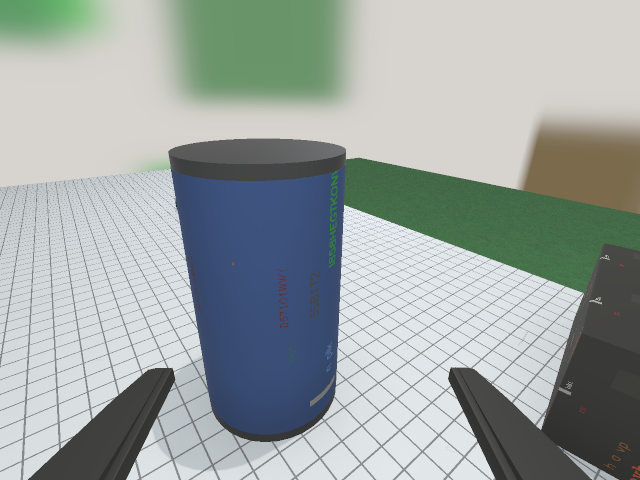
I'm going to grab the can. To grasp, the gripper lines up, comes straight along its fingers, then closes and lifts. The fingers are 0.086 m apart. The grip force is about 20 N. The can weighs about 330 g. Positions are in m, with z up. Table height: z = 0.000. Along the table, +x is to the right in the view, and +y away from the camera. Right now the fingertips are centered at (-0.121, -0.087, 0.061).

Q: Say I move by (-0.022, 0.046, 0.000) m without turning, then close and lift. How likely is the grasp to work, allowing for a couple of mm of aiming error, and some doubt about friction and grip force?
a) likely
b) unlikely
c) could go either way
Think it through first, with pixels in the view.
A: Open fingertips: (168, 292) and (362, 292)
Their height above the table: 0.061 m
Way in: clear.
The fingers overlap it by 0.027 m from their tips.
Width at the pads: 0.064 m
Once gripped, the pads press on it about 15° from head-on.
Weight: about 330 g
Center of mass: (268, 284)
The pads can hold that.
Answer: a
